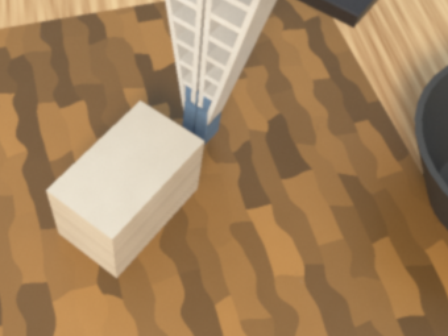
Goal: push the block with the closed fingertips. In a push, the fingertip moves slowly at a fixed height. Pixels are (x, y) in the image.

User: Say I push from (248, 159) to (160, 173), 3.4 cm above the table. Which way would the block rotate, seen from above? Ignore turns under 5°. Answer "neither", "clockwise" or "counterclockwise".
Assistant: counterclockwise
